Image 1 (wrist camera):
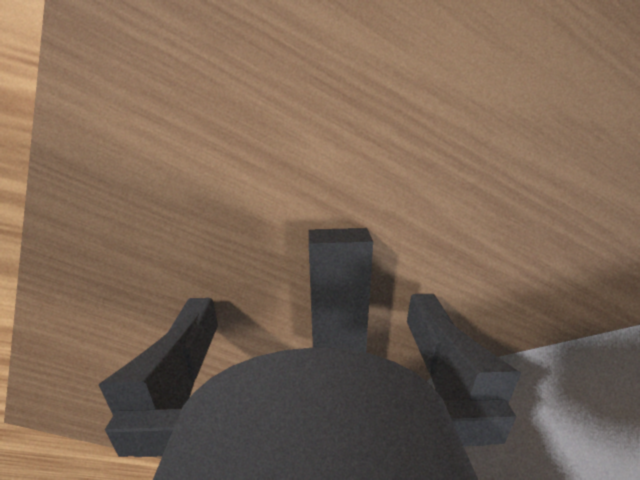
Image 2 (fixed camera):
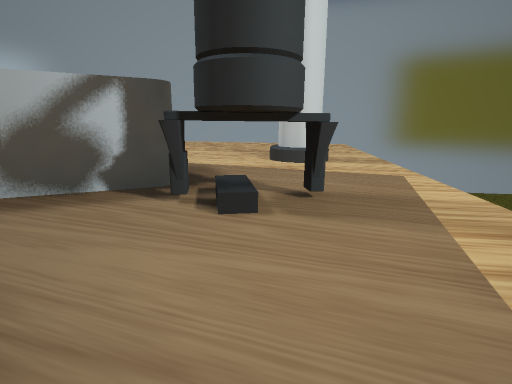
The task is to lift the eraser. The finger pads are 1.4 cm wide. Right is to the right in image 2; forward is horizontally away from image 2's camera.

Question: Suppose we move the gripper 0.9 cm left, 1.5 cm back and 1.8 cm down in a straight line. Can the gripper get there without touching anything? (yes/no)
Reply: no
